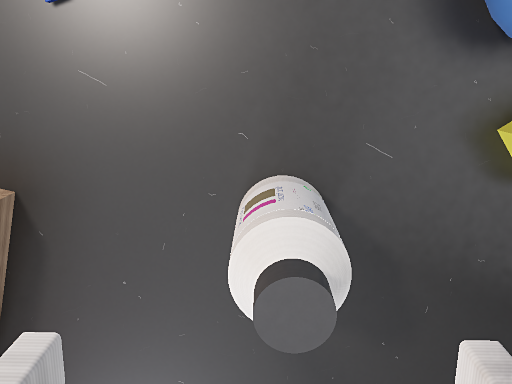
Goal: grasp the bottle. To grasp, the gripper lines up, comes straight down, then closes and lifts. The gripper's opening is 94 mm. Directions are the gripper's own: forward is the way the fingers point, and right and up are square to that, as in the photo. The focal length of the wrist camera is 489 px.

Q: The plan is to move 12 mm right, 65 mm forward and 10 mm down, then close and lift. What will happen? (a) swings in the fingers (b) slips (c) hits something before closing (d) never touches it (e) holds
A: e
